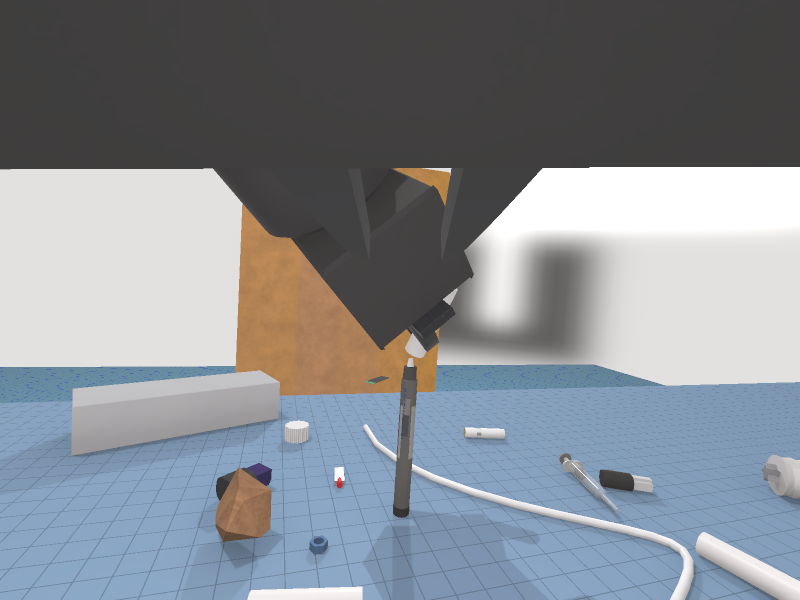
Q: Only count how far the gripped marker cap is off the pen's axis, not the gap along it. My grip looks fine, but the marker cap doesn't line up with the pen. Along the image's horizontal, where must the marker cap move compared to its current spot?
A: To the left of it.
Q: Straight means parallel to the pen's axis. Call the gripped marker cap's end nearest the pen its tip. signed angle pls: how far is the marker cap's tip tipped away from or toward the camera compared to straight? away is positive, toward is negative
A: +13.5°
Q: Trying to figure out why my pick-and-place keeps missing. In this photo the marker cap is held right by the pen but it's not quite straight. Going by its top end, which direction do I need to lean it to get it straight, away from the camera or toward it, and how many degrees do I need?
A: Away from the camera, 13.5°
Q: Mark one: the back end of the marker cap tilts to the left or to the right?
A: right
